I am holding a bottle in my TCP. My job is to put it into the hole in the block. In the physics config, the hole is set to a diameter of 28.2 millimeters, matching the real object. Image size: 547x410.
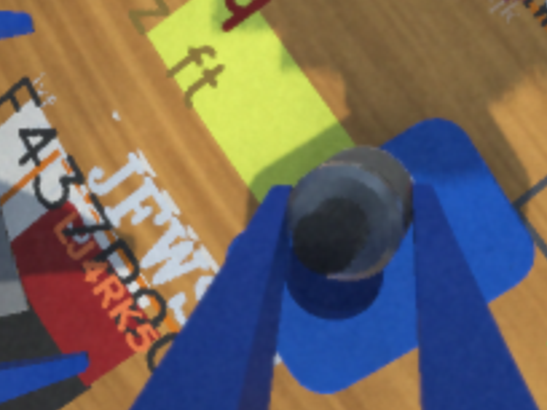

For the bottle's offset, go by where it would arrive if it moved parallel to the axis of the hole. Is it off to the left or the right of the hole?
right
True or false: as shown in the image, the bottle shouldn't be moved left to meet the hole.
False
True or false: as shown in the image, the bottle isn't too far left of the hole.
True
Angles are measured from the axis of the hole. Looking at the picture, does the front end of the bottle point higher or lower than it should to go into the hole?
higher
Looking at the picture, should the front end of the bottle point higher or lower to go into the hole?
lower
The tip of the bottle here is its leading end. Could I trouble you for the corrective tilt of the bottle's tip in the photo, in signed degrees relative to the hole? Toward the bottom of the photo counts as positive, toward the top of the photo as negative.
+12°
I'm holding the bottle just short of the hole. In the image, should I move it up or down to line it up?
down
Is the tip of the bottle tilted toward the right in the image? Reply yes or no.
yes
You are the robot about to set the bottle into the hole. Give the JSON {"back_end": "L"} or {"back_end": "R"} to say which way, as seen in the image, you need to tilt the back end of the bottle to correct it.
{"back_end": "R"}
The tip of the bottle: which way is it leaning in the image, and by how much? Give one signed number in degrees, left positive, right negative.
-10°
